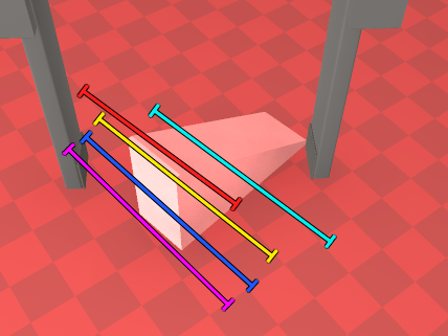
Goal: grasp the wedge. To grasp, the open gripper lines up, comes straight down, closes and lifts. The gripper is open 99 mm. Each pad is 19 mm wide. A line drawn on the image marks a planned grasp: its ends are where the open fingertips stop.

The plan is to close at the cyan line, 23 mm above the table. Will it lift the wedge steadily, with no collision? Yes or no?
Yes
